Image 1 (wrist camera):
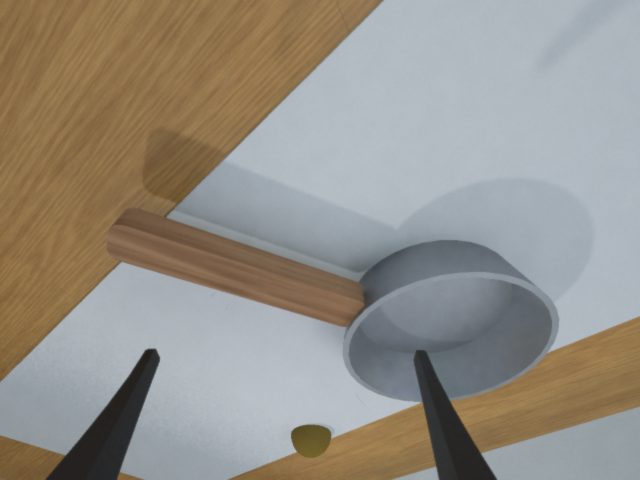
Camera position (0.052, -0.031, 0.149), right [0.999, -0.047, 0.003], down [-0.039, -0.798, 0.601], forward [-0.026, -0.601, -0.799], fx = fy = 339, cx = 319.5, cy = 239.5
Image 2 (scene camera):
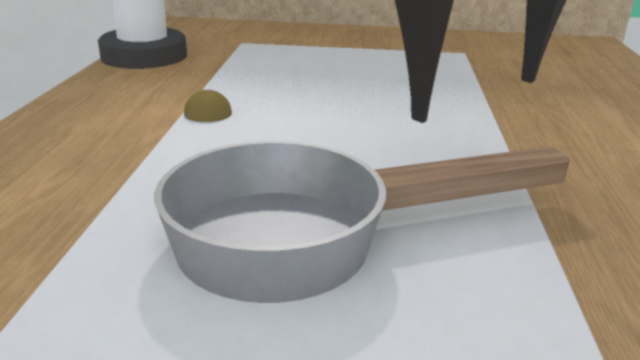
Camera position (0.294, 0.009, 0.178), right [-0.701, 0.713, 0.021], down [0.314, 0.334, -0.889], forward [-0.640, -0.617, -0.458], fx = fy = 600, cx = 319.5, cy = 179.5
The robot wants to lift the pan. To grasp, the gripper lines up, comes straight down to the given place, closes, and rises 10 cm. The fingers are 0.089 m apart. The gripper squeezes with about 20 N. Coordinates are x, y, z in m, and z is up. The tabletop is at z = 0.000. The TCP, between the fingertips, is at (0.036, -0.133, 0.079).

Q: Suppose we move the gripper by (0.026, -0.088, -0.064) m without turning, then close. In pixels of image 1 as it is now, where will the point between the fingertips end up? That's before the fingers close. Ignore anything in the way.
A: (348, 347)

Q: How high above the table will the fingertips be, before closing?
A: 0.015 m

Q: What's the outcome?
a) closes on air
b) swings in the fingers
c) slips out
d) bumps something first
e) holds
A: b

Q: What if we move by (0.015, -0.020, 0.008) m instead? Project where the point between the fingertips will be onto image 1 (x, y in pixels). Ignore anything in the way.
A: (331, 404)

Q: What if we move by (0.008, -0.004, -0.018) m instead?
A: (312, 320)

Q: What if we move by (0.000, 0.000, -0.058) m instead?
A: (296, 249)

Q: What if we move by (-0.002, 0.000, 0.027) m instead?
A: (274, 435)
